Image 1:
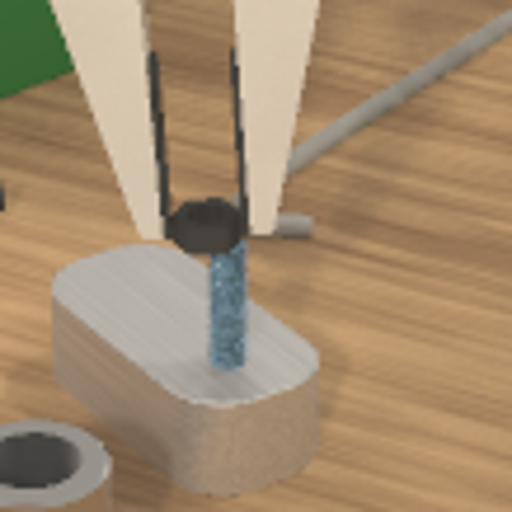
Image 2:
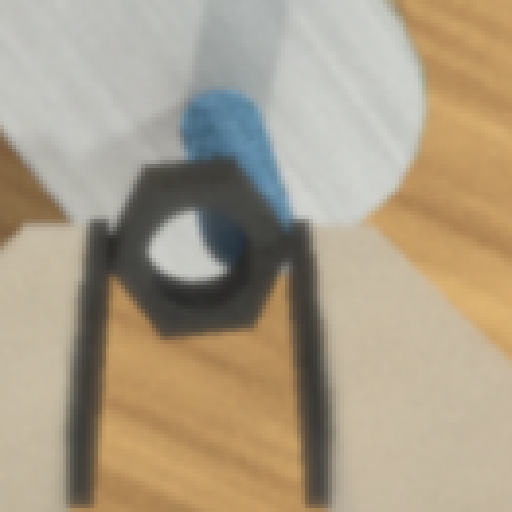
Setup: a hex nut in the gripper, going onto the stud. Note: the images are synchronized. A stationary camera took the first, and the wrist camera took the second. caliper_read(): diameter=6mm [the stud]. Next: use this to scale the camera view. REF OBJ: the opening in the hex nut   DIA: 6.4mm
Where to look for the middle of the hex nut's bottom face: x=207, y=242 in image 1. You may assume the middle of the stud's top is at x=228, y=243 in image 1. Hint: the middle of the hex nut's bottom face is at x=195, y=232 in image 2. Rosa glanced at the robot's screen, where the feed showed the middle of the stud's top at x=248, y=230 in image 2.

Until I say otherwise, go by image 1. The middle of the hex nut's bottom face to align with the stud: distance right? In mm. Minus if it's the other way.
3

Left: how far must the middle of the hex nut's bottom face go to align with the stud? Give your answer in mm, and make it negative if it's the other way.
-3

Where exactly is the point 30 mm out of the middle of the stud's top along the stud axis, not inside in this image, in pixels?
x=229, y=65

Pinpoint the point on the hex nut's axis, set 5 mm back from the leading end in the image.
x=207, y=213

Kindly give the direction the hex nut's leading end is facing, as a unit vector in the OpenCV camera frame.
[0.02, 0.82, 0.57]

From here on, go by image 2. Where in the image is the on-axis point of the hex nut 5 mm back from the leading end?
x=201, y=260

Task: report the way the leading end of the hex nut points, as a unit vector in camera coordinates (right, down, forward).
[-0.07, -0.35, 0.93]

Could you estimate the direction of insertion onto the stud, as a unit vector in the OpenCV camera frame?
[-0.07, -0.35, 0.93]

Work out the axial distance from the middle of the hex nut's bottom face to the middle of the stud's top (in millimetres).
0 mm

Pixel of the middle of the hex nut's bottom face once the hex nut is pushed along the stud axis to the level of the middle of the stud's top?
x=195, y=231

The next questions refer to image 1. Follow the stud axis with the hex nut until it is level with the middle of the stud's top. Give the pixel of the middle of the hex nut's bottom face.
x=207, y=243
